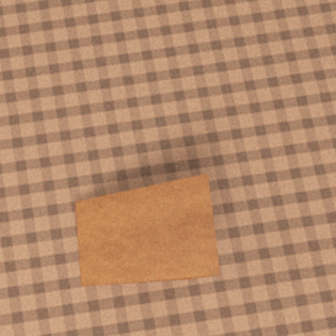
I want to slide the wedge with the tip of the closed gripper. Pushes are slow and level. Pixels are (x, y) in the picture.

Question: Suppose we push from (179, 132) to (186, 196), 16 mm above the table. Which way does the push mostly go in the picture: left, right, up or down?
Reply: down

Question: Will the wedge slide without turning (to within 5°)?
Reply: No.
